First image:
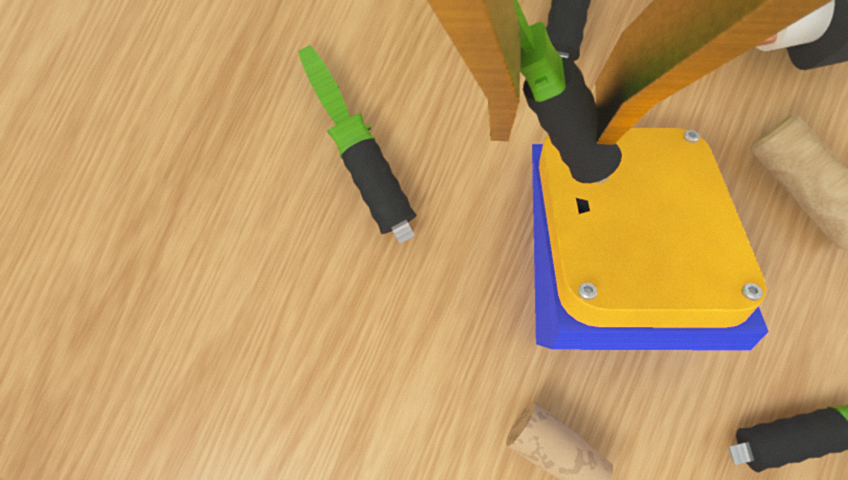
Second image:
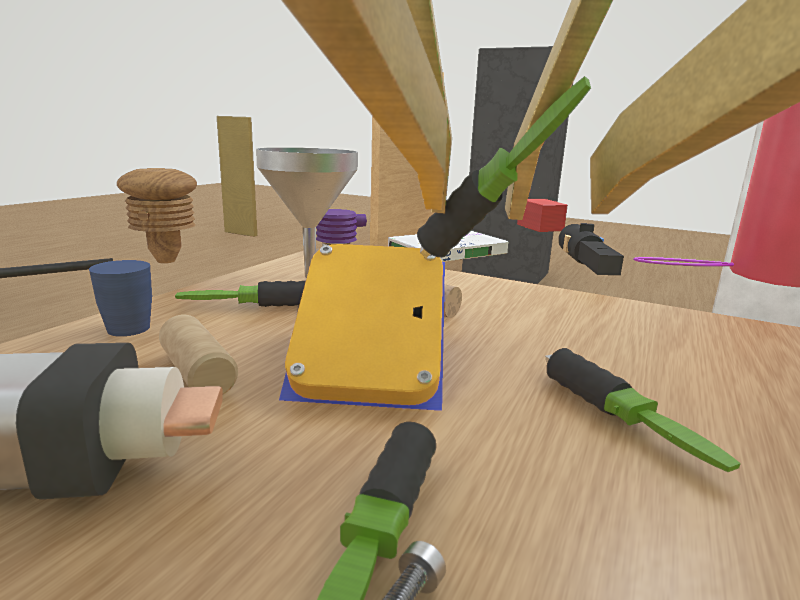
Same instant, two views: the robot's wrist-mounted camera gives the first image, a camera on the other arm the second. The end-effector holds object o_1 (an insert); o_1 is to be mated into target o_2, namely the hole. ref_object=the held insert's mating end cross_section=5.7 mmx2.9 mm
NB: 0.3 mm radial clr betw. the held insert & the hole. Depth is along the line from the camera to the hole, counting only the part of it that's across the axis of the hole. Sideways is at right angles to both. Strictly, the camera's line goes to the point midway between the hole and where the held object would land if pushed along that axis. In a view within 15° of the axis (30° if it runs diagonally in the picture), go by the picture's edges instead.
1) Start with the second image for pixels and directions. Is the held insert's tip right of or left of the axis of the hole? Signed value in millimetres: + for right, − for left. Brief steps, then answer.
Tip at (423, 251), hole at (417, 312)
Gap along the axis ≈ 23.0 mm
Pushed straight in, it lands at (421, 294)
Its miss has a component of 3.0 px right
Scale that way ≈ 2.58 px/mm
Offset = 3.0 / 2.58 = 1.2 mm
=> 1.2

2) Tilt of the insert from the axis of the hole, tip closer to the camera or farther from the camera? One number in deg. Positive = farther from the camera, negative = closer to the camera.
2

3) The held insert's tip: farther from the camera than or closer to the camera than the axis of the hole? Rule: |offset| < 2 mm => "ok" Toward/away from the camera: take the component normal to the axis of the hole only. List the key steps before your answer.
The second image: tip at (423, 251), hole at (417, 312)
The first image: tip at (603, 176), hole at (583, 205)
Let g be the gap along the axis, d the offset away from the second image's camera, and s the offset to the right in the second image
s ≈ 1.2 mm
In the second image it looks 22.0 mm out along the axis: 0.65 g + 0.76 d = 22.0
In the first image it looks 8.8 mm out along the axis: 0.68 g - 0.68 d - 0.28 s = 8.8
Solving: g = 22.8 mm, d = 9.4 mm
=> farther

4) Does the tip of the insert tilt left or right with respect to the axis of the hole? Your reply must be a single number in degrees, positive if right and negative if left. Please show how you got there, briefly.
Tip at (423, 251)
50 mm back along its center line: (517, 154)
If it were straight, that would be at (429, 124)
The difference has a component of 91.0 px right
At about 3.43 px/mm, that's 91.0 / 3.43 = 26.5 mm
Its back end leans asin(26.5 / 50) = 32° that way, so its tip points left
=> -32

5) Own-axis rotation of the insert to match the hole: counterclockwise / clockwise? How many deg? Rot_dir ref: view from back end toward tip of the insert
3° counterclockwise

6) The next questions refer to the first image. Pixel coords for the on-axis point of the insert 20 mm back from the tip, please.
(575, 125)

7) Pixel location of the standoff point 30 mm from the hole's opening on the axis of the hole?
(607, 131)

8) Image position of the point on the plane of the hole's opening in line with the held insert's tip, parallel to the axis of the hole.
(584, 230)
